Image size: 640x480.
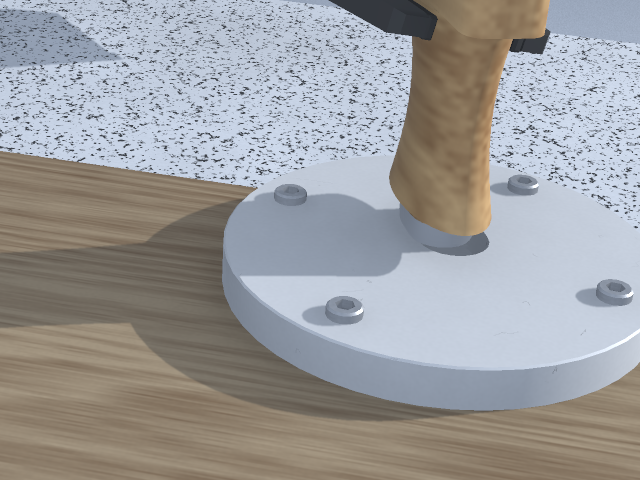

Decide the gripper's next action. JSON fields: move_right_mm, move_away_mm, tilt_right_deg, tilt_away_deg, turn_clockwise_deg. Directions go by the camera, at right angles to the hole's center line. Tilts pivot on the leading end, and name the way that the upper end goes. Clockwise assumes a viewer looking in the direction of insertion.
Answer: {"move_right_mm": 2.6, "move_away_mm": -0.7, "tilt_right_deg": 0, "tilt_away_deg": 0, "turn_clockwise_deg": 0}

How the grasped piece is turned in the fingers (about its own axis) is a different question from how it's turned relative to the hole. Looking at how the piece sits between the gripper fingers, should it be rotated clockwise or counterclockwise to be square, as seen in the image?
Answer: Counterclockwise

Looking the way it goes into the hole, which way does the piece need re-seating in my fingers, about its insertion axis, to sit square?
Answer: Counterclockwise
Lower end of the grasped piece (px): (434,226)
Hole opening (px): (448,231)
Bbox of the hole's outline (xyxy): [408, 209, 489, 255]
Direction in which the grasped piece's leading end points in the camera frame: [-0.07, 0.88, 0.46]

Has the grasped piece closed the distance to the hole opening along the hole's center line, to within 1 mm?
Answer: Yes
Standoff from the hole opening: 0 mm
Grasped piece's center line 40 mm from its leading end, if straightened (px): (460,17)
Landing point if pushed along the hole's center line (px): (434,228)
